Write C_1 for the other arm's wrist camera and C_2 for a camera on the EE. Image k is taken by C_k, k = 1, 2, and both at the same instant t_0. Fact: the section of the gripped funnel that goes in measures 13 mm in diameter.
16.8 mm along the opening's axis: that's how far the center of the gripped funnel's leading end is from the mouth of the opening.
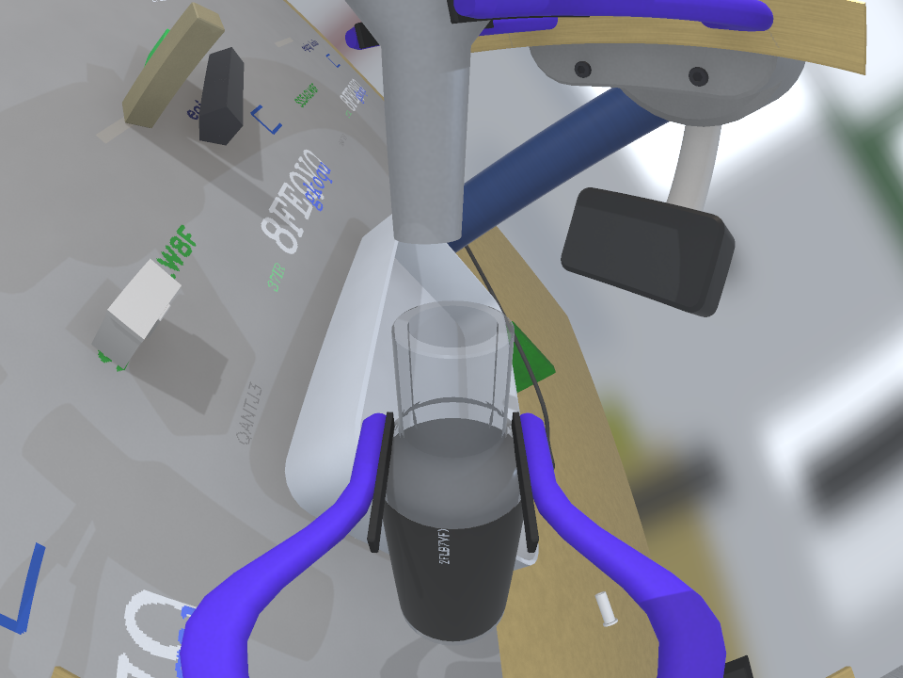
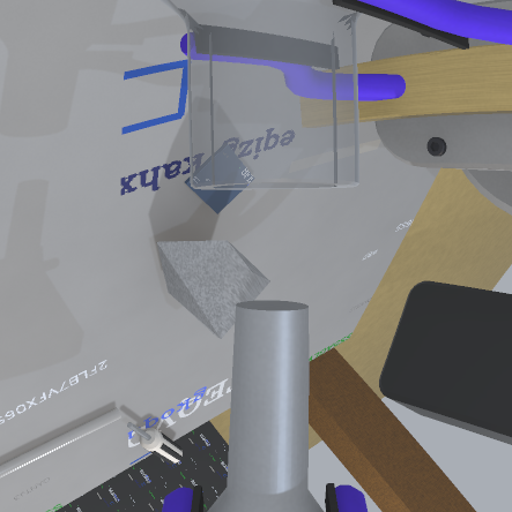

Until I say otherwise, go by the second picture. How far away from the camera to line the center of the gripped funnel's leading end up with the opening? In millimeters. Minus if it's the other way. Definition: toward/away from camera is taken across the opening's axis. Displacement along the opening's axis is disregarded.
-5
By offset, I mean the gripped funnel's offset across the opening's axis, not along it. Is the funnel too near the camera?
No
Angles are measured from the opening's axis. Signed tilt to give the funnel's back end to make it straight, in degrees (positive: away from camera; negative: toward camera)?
+2°
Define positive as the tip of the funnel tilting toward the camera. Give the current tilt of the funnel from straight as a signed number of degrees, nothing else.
-2
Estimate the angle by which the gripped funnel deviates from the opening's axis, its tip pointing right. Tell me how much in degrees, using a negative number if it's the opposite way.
+2
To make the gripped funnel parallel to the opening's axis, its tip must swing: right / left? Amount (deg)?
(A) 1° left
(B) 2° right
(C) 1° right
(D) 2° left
D
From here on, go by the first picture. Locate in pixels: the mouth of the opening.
(453, 324)
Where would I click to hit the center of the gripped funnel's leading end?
(427, 236)
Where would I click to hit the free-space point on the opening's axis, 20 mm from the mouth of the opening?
(453, 212)
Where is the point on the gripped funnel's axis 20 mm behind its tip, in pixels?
(426, 106)
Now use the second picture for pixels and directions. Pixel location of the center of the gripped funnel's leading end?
(272, 305)
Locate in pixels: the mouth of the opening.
(274, 186)
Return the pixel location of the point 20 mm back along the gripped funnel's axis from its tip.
(269, 435)
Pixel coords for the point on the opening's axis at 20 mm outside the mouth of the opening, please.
(277, 334)
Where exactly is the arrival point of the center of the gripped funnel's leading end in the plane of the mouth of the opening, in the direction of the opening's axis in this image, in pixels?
(270, 187)
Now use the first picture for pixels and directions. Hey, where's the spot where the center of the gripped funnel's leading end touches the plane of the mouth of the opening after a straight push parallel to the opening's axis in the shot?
(429, 332)
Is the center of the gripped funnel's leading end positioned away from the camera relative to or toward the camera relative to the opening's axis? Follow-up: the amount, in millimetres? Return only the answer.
toward, 3 mm
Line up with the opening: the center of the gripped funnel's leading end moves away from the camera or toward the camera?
away
